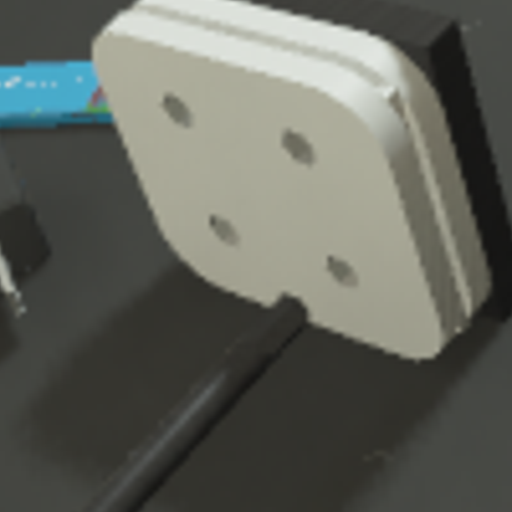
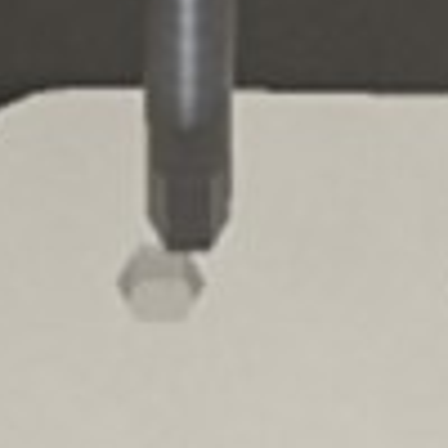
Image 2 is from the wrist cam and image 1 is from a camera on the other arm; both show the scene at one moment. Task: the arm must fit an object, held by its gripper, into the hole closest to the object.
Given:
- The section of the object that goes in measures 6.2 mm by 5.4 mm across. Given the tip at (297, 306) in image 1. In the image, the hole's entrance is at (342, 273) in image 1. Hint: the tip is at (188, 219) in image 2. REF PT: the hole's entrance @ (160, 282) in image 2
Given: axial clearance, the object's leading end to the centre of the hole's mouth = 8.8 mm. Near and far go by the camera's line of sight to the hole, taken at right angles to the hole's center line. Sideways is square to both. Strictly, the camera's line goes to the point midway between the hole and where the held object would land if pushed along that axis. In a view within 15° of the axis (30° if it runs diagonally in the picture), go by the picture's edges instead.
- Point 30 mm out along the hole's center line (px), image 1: (219, 406)
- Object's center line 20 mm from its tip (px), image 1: (214, 396)
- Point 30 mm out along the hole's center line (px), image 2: (157, 50)
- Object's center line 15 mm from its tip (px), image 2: (188, 102)
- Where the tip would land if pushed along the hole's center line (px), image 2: (188, 283)
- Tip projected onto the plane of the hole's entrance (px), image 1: (332, 269)
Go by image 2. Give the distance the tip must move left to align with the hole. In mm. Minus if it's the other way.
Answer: 2
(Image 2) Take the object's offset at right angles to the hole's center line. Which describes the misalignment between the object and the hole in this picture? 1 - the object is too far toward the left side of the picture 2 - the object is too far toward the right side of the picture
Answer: 2
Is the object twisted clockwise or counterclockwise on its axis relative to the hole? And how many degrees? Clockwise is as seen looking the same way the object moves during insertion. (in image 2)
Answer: 1 deg counterclockwise
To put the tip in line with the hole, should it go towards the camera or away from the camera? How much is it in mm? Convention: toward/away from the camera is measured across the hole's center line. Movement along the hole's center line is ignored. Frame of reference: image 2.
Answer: 0 mm
